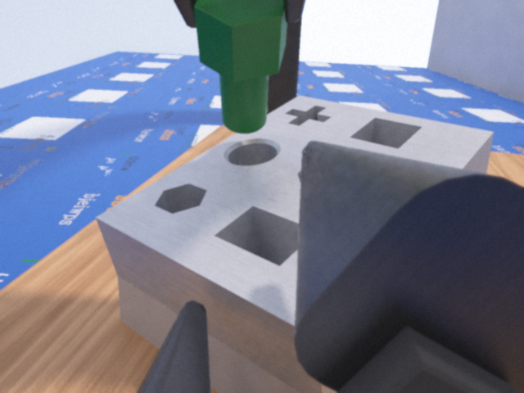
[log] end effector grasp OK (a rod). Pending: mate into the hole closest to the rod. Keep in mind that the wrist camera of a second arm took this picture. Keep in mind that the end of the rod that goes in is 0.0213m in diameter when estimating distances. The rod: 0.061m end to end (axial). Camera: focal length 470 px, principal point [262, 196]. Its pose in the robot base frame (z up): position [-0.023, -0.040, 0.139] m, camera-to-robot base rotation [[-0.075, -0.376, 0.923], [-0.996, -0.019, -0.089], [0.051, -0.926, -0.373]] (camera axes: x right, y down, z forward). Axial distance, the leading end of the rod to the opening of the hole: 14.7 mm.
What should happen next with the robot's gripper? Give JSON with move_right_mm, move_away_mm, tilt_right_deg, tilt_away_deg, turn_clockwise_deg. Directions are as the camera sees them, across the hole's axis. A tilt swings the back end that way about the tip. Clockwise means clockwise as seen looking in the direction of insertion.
{"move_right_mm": 1.3, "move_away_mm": -7.1, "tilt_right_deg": -6, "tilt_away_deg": 21, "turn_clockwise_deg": 0}
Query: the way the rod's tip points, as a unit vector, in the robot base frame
[0.52, -0.06, -0.85]
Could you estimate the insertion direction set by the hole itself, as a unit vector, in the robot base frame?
[0.18, -0.18, -0.97]
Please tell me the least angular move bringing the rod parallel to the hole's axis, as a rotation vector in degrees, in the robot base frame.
[-5, 20, -5]
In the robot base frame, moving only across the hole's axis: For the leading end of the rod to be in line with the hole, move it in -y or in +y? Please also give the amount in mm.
-y, 1.5 mm
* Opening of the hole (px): [252, 151]
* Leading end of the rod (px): [244, 117]
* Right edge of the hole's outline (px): [276, 147]
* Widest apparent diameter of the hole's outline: 50 px
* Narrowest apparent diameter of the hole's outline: 23 px
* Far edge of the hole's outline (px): [250, 140]
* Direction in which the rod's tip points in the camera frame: [-0.02, 0.59, 0.80]
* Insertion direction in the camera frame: [0.11, 0.83, 0.54]
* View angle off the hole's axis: 62.6 degrees
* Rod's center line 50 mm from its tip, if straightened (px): [228, 6]
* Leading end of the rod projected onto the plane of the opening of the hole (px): [248, 145]
